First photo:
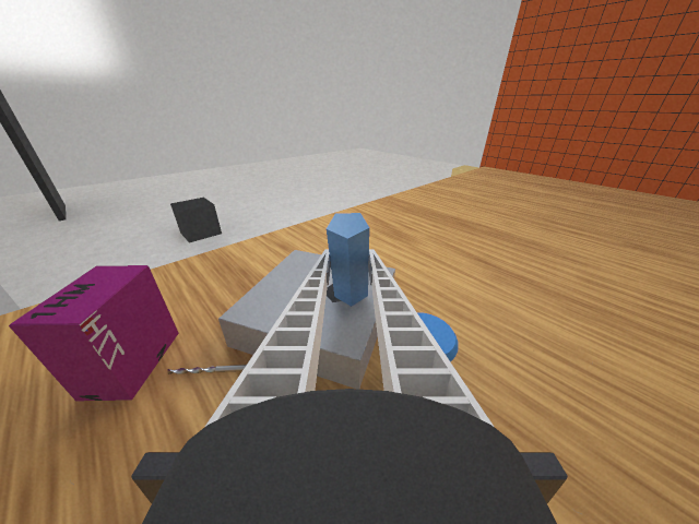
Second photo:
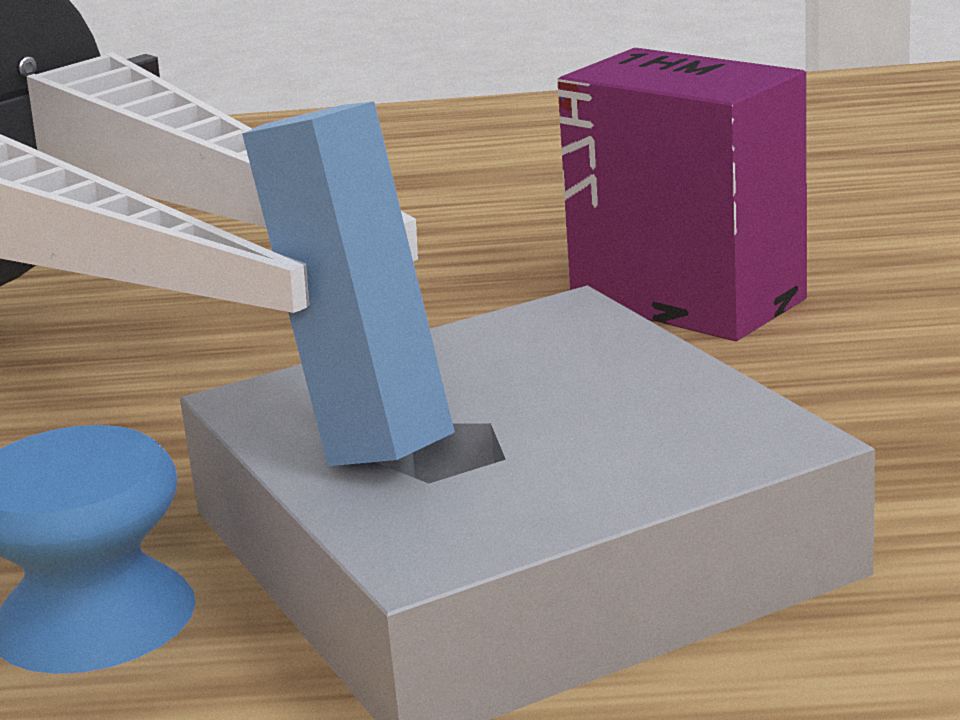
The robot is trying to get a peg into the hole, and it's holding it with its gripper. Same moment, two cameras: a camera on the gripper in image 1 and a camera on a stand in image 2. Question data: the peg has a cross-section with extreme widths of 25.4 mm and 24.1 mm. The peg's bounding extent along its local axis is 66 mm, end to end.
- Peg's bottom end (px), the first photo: [351, 292]
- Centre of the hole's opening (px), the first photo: [339, 291]
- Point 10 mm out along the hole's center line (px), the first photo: [339, 281]
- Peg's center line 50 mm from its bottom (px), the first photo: [348, 243]
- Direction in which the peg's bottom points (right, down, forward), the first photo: [0.04, 0.70, 0.71]
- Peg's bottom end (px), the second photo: [389, 444]
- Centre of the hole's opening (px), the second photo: [440, 449]
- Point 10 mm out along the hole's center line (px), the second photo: [436, 403]
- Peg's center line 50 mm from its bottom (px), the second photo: [327, 196]
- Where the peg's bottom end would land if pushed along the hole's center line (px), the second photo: [391, 460]
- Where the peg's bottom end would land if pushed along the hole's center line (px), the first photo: [351, 295]
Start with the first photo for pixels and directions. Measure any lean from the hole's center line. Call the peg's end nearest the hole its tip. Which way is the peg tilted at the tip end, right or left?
Right
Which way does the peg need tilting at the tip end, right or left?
Left
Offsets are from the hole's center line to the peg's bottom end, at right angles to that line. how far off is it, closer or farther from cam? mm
closer, 5.1 mm
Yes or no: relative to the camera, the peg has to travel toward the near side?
No
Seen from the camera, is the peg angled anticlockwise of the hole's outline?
Yes
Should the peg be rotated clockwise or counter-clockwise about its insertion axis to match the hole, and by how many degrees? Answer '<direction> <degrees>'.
clockwise 19
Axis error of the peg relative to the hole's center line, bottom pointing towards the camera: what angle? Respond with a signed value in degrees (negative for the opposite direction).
-14
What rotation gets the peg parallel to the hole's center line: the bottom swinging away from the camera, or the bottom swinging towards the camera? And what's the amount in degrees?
Towards, 14°
